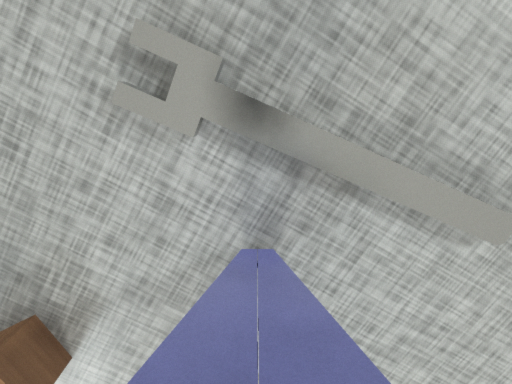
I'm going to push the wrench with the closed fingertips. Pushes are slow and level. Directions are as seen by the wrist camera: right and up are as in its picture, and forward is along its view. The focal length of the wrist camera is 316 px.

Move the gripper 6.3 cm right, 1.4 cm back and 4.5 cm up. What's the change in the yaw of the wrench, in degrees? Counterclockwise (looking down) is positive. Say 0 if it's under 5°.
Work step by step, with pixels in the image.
The push goes from (257, 259) to (413, 155).
In the image, it goes mostly right.
The center of mass is at (312, 144).
The push's line passes below the center of mass.
Pushing right, below the center of mass, turns it counterclockwise.
Answer: 17
